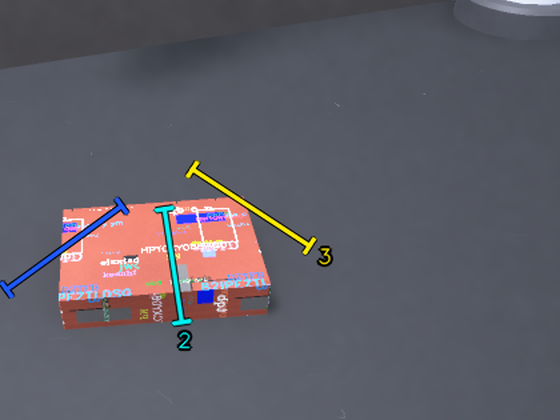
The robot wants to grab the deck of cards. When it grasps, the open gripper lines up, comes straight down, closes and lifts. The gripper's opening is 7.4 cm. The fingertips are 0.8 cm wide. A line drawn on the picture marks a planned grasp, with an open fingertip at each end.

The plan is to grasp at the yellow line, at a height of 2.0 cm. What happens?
The fingers miss it, and close on air.
